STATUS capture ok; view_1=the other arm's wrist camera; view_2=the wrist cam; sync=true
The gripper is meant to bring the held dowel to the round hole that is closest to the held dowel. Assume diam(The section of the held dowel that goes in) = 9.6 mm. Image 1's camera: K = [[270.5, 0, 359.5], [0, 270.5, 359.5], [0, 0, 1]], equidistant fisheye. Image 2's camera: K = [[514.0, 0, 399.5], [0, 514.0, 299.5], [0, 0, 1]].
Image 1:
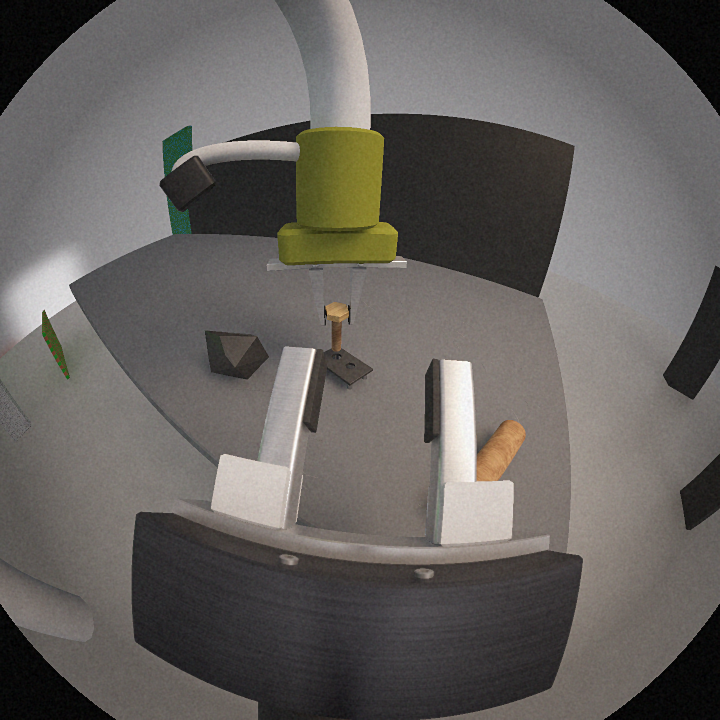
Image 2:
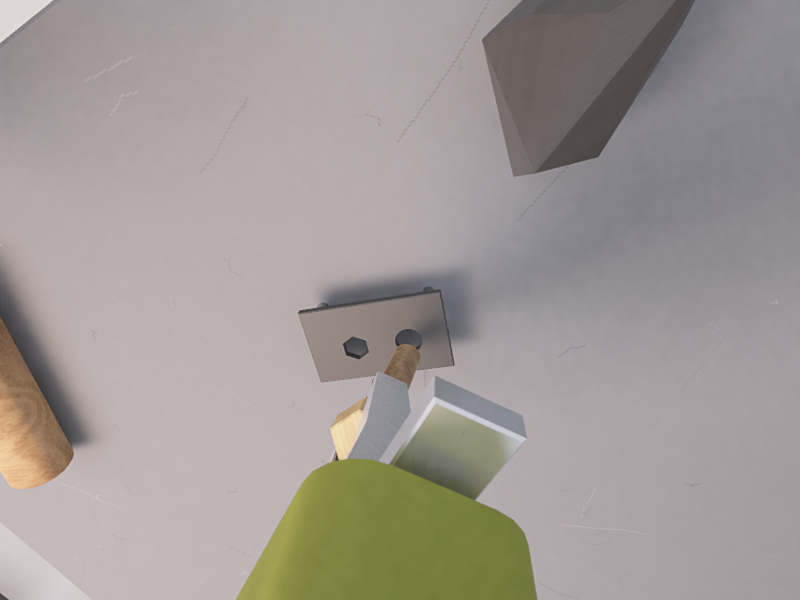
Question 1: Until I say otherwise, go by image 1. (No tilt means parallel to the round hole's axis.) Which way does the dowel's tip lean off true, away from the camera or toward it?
Away
